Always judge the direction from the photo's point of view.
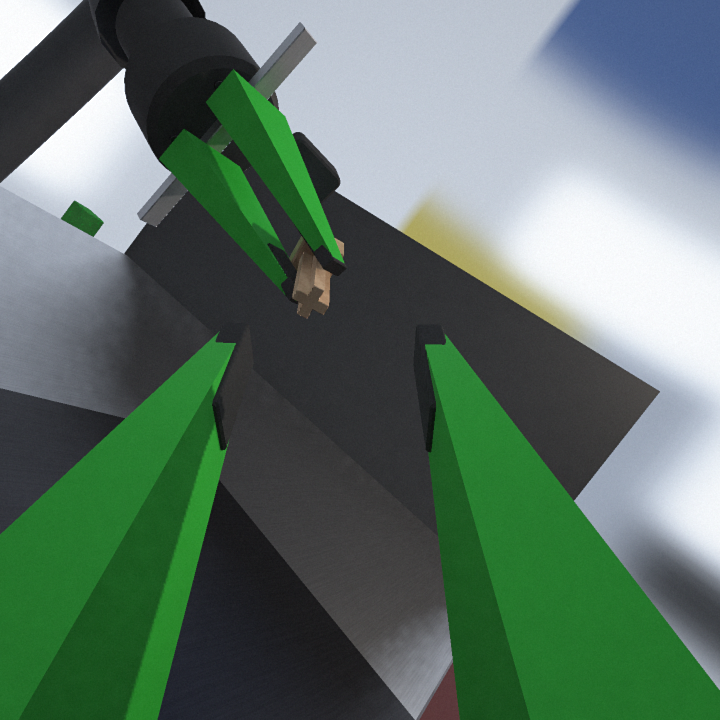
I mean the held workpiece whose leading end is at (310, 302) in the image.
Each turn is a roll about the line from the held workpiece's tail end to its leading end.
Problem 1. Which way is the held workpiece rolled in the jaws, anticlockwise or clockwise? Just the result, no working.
anticlockwise
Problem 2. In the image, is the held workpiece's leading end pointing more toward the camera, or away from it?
toward
